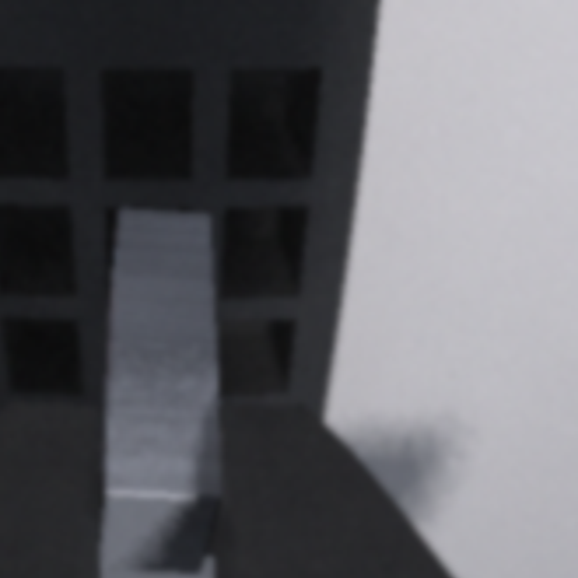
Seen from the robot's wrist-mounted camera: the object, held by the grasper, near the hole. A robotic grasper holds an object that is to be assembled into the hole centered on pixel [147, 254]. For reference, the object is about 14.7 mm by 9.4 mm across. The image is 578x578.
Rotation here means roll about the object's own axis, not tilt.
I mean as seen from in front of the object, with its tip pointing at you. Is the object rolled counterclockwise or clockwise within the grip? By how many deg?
counterclockwise, 5°
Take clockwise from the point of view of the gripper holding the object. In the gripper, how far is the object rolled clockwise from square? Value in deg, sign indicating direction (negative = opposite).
5
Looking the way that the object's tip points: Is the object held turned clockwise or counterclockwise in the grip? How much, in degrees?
clockwise, 5°
